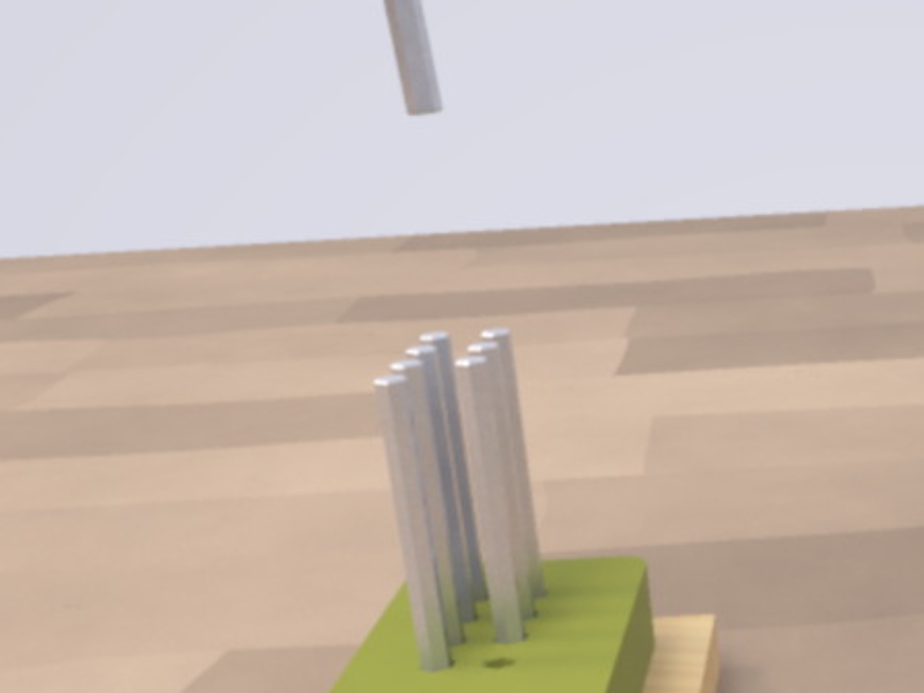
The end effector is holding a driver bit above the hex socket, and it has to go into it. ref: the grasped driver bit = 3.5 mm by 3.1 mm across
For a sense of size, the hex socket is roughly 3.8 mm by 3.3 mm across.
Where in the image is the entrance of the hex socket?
(499, 661)

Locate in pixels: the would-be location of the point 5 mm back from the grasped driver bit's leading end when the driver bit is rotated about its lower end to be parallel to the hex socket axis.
(417, 59)

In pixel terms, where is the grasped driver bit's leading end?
(425, 113)

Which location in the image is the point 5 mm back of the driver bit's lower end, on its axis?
(414, 59)

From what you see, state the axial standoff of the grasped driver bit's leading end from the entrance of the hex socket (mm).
57.2 mm

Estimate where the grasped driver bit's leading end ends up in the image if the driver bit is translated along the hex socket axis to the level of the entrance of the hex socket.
(503, 653)

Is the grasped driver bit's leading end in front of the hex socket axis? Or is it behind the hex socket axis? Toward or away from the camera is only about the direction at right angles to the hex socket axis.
behind

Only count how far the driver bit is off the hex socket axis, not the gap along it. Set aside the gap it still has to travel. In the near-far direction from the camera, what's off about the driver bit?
It's too far from the camera.

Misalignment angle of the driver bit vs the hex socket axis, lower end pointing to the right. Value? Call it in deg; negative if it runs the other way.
3.5

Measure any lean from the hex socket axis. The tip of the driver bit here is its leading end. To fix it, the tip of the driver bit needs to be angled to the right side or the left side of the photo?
It needs to be angled to the left side.

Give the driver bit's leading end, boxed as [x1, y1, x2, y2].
[408, 111, 442, 116]
